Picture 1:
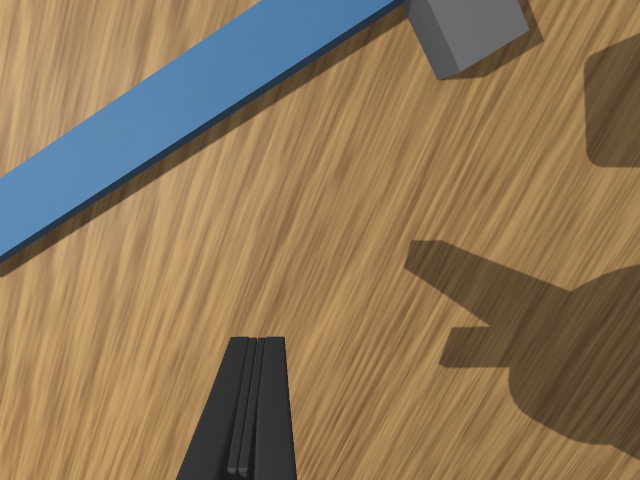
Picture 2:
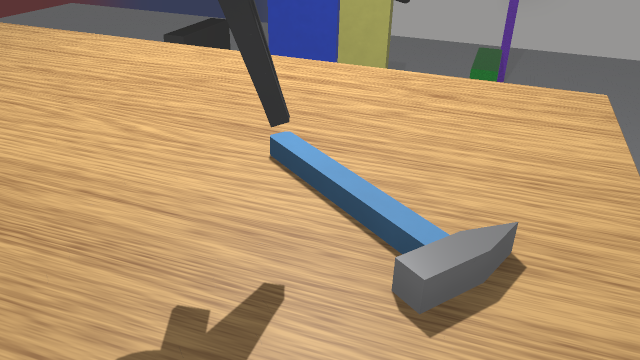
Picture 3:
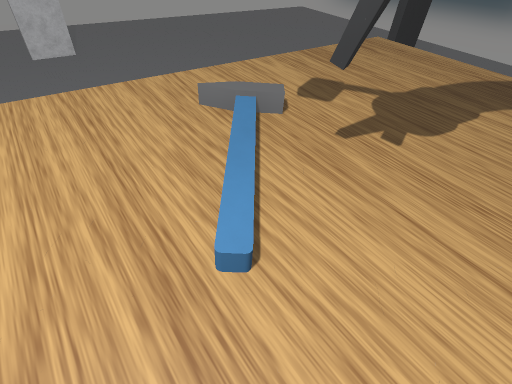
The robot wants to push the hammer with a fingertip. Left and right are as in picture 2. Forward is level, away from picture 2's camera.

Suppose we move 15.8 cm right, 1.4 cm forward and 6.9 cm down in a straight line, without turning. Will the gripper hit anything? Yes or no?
No
